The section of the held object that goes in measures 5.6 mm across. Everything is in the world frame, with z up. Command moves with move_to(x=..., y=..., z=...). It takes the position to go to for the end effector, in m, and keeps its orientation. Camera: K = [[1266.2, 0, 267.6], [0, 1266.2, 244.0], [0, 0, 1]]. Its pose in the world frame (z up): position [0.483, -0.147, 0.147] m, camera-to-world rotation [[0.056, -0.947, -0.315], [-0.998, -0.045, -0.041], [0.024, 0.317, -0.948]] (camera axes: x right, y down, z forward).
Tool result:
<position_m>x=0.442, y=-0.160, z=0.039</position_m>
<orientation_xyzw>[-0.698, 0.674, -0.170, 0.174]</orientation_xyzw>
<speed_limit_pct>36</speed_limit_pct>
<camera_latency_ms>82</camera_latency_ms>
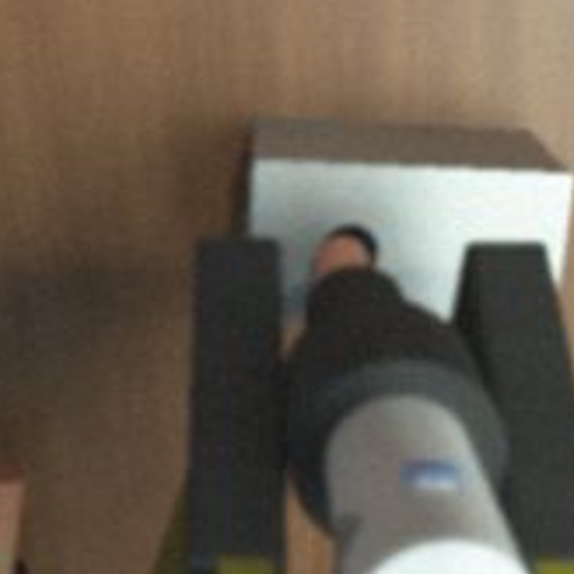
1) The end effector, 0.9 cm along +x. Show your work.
Now at x=0.442, y=-0.160, z=0.039
Move by x=0.009, y=0.000, z=0.000
x: 0.442 + 0.009 = 0.451
y: -0.160 + 0.000 = -0.160
z: 0.039 + 0.000 = 0.039
Answer: move_to(x=0.451, y=-0.160, z=0.039)
